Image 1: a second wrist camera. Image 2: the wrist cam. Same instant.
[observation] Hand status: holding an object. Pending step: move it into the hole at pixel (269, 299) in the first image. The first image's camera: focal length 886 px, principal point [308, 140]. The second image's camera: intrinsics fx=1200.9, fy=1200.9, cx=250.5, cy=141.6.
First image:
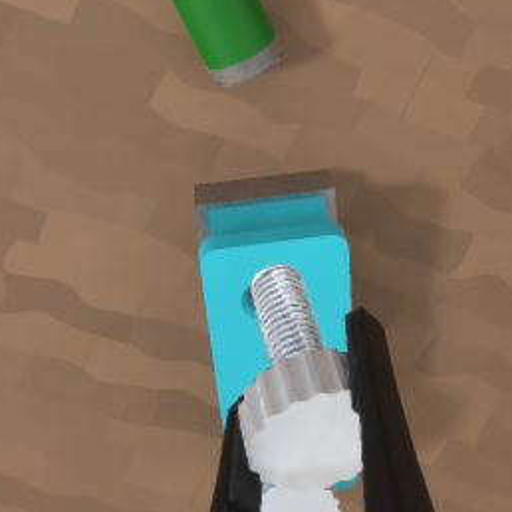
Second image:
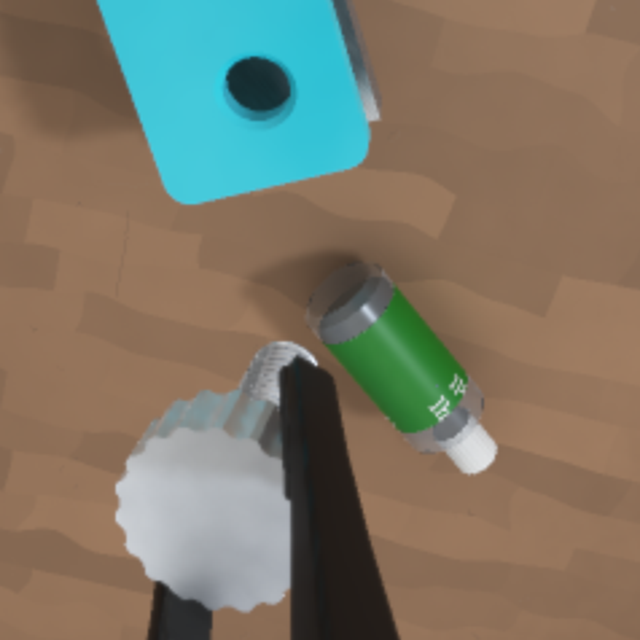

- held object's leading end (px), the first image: [276, 282]
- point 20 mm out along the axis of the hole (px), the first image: [276, 347]
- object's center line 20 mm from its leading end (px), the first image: [295, 348]
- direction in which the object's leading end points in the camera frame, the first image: [-0.23, -0.56, 0.80]
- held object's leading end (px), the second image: [286, 371]
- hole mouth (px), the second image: [255, 91]
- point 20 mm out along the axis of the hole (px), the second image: [240, 131]
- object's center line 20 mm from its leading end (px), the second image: [257, 432]
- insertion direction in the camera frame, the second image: [0.13, -0.38, 0.91]
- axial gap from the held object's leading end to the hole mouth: 40 mm
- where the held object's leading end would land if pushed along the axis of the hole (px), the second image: [307, 259]
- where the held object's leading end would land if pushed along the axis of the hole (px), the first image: [260, 190]

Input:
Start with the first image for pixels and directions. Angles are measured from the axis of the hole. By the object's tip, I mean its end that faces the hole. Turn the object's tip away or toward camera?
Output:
away

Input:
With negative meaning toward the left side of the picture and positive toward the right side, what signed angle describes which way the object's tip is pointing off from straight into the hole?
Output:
-5°

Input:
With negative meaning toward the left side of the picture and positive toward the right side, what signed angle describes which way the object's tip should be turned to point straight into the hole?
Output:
+5°

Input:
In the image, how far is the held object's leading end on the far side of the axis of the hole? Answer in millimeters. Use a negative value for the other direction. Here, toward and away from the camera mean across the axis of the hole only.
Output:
-37

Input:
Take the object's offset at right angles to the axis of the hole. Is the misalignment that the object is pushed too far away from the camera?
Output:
No

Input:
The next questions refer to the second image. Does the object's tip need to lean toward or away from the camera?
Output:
It needs to lean toward the camera.

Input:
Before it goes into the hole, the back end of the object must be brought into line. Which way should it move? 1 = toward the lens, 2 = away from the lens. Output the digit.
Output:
2

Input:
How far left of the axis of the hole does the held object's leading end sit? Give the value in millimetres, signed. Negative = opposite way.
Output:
-18

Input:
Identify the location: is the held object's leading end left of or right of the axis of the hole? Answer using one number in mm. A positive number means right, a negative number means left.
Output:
+18
